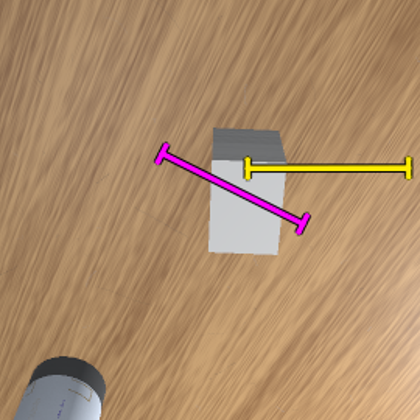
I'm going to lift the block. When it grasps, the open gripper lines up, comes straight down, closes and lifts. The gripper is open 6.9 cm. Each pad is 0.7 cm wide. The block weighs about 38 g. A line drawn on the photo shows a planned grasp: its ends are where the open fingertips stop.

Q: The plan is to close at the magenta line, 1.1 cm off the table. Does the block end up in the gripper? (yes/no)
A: yes
